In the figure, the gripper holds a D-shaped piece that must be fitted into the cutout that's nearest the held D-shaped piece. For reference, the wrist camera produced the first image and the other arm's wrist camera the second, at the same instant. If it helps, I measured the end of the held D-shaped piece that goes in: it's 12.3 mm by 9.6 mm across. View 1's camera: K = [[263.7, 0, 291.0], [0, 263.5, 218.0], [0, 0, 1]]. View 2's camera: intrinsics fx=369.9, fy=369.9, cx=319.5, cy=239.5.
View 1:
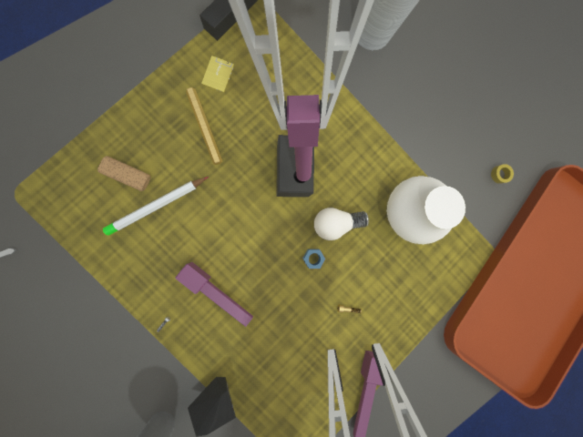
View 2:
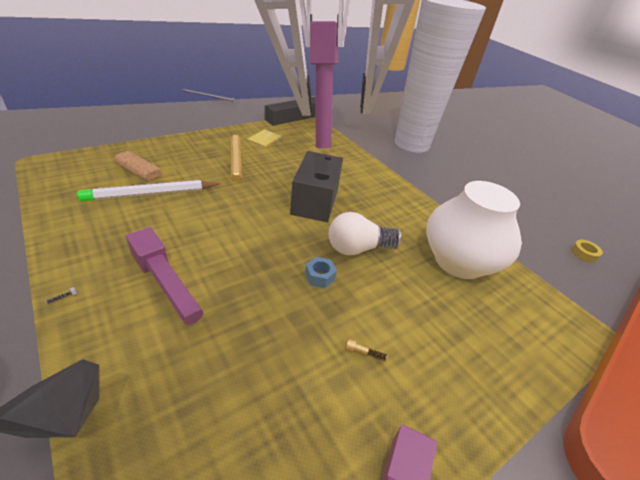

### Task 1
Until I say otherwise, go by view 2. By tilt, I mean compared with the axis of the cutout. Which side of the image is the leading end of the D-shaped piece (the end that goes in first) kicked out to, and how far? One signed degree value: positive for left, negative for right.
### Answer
-7°
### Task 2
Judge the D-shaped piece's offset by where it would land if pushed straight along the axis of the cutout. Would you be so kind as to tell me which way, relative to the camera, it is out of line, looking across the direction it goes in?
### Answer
Toward the camera
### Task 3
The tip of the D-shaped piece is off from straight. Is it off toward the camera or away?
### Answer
toward
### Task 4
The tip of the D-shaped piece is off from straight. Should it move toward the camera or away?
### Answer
away
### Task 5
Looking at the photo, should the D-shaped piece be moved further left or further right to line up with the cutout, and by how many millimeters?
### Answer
Further right, 1.5 mm
